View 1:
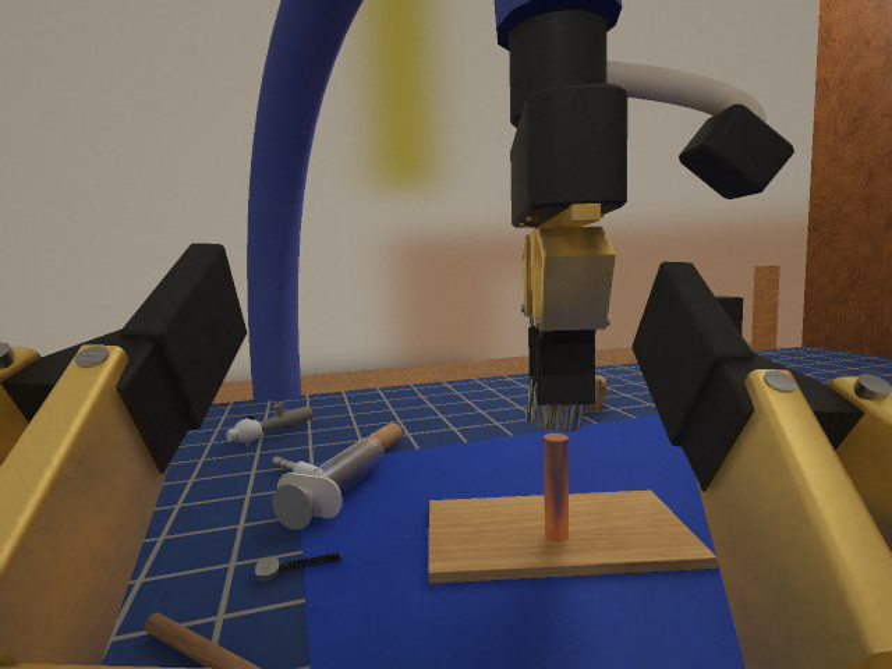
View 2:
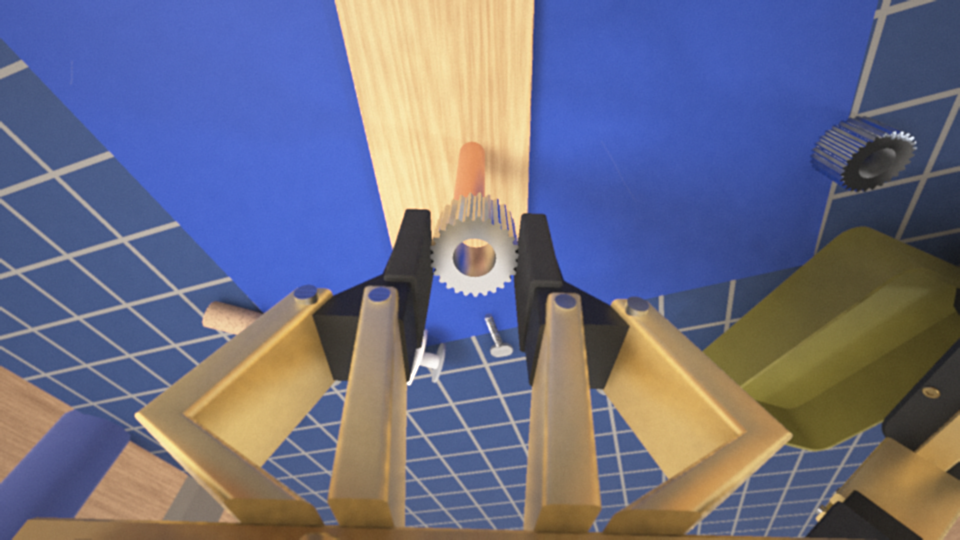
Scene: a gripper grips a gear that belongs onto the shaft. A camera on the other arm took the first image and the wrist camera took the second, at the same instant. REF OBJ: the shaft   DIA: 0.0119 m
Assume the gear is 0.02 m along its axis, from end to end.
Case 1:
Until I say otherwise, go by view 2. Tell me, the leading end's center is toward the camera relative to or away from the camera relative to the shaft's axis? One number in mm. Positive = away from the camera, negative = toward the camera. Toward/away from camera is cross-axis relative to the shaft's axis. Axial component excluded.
+2.0
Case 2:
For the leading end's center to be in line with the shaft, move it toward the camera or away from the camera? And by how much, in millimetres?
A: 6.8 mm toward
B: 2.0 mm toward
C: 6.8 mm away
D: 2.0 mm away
B
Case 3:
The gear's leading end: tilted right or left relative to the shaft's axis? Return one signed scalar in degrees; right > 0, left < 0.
+0.6
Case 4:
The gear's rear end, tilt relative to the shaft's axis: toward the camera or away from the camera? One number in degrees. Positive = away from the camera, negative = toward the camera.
-8.5
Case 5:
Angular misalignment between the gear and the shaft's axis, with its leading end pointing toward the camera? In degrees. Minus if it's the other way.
-8.5
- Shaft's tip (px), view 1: (556, 437)
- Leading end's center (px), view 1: (552, 422)
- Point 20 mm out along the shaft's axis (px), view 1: (555, 397)
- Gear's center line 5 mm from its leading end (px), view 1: (554, 412)
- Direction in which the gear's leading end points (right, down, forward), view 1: [-0.12, 0.99, 0.13]
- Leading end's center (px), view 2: (475, 230)
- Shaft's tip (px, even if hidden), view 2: (468, 212)
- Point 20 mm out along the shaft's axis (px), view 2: (466, 244)
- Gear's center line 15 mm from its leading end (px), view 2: (474, 250)
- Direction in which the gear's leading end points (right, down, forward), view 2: [0.01, -0.50, 0.86]
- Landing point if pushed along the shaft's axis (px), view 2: (476, 217)
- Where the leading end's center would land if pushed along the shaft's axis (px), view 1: (552, 439)
